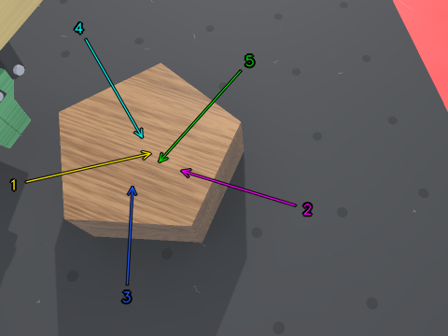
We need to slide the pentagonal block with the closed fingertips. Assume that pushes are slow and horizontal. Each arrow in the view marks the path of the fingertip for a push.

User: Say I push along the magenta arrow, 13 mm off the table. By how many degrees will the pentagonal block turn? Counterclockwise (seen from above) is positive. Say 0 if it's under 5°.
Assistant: 0
